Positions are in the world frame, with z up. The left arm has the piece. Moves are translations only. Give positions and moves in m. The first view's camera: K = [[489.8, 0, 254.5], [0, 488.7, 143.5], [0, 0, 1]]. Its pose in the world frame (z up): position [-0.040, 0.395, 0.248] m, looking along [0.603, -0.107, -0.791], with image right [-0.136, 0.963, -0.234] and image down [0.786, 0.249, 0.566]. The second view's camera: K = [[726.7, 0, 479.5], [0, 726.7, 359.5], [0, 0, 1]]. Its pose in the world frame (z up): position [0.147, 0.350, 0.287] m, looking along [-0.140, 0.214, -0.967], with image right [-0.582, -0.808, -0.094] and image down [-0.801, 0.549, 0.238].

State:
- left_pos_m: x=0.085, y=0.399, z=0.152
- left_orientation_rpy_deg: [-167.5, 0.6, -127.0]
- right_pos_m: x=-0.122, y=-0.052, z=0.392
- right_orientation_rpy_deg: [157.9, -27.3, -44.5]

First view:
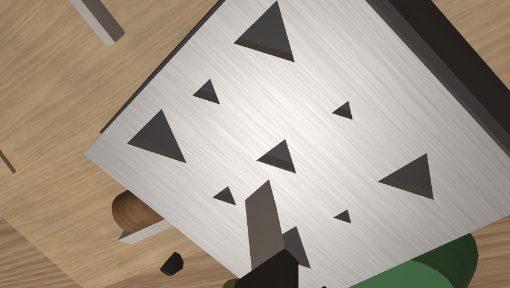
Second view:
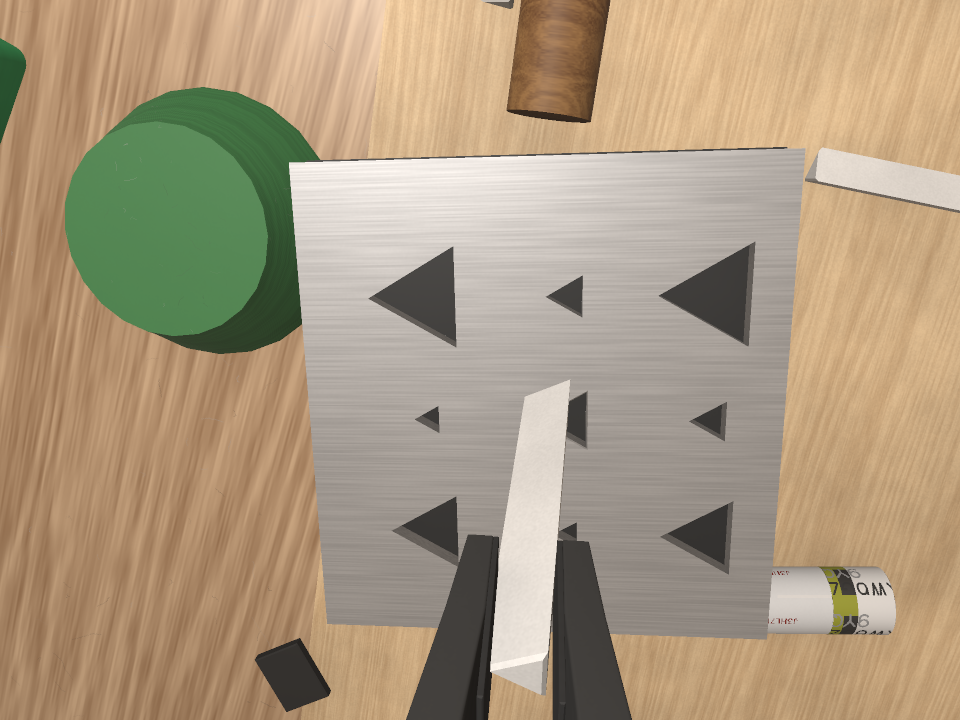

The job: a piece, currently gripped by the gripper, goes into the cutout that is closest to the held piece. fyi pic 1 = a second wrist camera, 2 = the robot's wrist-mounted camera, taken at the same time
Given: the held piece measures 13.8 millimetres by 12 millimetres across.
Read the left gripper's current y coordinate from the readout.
0.399 m
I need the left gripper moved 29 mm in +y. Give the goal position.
x=0.085, y=0.428, z=0.152
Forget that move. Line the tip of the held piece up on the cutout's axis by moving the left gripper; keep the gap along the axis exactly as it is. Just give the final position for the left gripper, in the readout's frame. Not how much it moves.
x=0.074, y=0.401, z=0.152
